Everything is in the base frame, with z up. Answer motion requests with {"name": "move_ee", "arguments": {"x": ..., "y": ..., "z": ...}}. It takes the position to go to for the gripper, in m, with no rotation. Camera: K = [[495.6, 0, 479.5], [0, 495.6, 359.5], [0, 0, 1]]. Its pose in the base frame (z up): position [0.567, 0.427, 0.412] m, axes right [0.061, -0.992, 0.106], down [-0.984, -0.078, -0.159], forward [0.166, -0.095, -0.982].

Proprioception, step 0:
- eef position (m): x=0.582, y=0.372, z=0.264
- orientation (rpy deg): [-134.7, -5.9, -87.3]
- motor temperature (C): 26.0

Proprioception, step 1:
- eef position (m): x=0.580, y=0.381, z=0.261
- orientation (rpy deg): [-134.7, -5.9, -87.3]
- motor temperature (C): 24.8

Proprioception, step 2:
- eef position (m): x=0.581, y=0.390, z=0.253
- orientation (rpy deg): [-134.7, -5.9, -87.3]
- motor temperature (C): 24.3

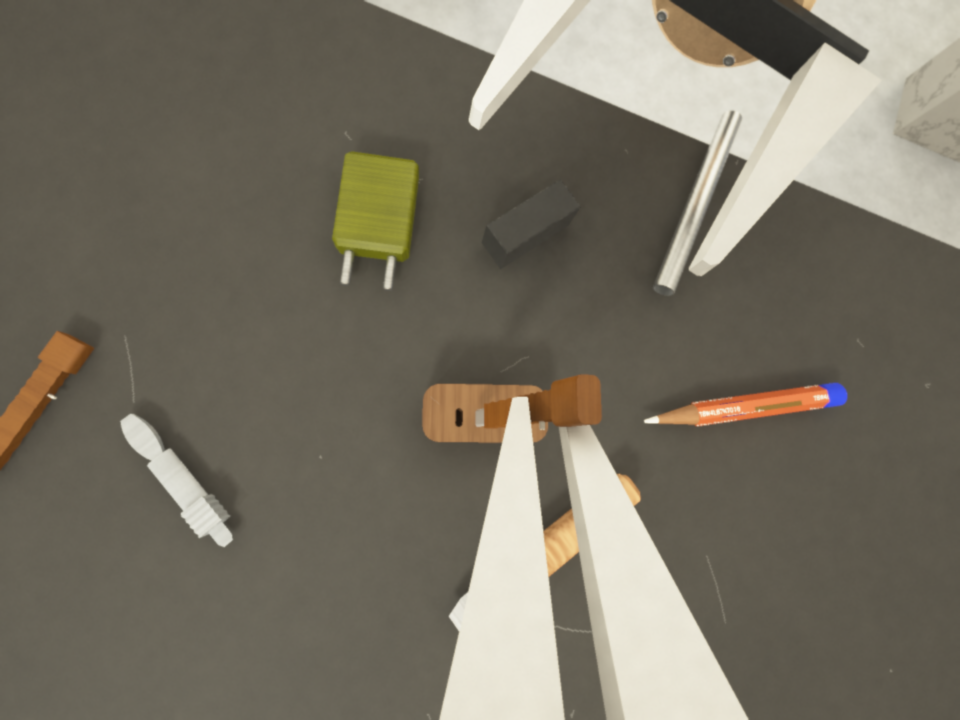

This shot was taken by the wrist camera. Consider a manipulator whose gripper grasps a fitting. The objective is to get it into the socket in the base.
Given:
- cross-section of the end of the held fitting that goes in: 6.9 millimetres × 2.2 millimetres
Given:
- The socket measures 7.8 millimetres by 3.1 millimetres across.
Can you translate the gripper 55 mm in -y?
{"name": "move_ee", "arguments": {"x": 0.581, "y": 0.335, "z": 0.253}}
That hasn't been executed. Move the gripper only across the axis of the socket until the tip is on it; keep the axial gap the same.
{"name": "move_ee", "arguments": {"x": 0.581, "y": 0.397, "z": 0.253}}
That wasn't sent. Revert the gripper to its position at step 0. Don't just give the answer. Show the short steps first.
Now at x=0.581, y=0.390, z=0.253
Move by x=0.001, y=-0.018, z=0.011
x: 0.581 + 0.001 = 0.582
y: 0.390 - 0.018 = 0.372
z: 0.253 + 0.011 = 0.264
Answer: {"name": "move_ee", "arguments": {"x": 0.582, "y": 0.372, "z": 0.264}}
